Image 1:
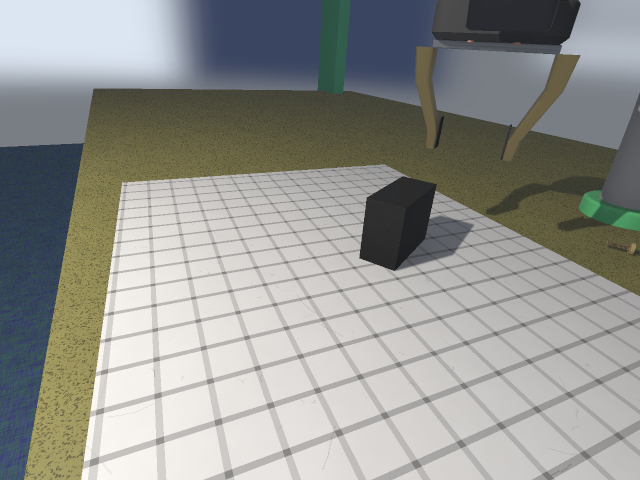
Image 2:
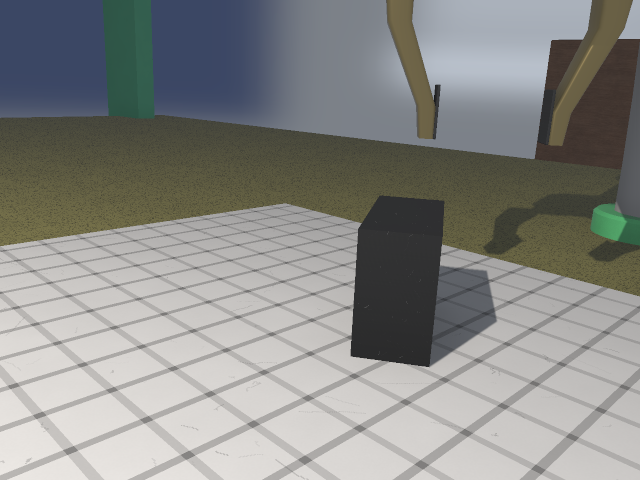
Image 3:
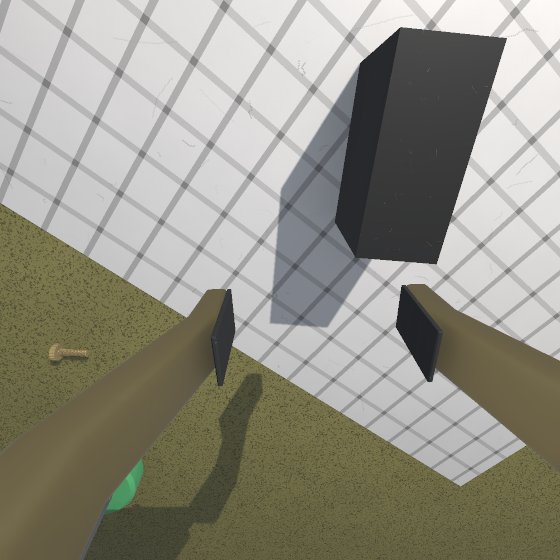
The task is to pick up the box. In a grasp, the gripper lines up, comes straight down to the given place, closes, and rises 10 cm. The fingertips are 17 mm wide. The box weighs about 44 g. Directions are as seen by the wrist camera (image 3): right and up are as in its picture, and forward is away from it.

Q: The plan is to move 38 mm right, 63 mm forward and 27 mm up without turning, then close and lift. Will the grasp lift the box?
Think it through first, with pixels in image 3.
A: Open fingertips: (319, 249) and (424, 247)
Their height above the table: 25 mm
Way in: clear.
The fingers overlap it by 36 mm from their tips.
They meet a corner or a slope.
That's too steep for friction to hold.
Answer: No

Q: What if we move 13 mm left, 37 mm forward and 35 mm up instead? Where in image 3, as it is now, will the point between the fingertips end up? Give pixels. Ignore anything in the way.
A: (277, 225)

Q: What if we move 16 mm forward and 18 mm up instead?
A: (310, 258)

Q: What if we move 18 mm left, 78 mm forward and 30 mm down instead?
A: (270, 348)

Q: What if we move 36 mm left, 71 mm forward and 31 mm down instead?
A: (239, 352)

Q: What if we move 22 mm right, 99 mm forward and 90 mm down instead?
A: (332, 432)

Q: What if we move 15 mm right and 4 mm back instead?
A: (362, 309)

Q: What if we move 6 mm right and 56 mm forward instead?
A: (314, 298)

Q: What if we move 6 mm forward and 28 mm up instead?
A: (313, 229)
